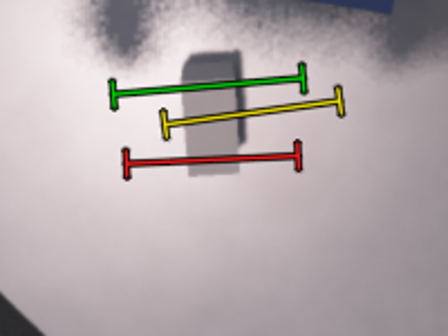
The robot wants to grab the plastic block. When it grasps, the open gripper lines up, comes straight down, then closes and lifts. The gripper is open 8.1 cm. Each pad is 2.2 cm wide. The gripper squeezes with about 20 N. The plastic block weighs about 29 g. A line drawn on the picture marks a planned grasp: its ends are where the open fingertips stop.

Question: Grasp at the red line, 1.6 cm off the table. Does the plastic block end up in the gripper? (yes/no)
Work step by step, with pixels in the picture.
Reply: Open fingertips: (126, 163) and (298, 155)
Way in: clear.
The fingers overlap it by 1.5 cm from their tips.
Width at the pads: 2.2 cm
Once gripped, the pads press on it head-on.
Weight: about 29 g
Center of mass: (210, 117), 1.8 cm horizontally from the middle of where it's gripped
The pads can hold that.
Answer: yes
